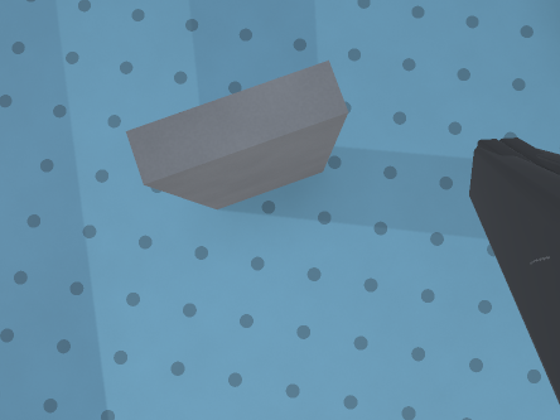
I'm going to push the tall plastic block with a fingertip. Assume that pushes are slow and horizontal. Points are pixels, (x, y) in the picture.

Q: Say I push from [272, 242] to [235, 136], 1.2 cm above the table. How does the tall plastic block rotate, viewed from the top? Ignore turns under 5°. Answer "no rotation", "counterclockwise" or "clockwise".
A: clockwise
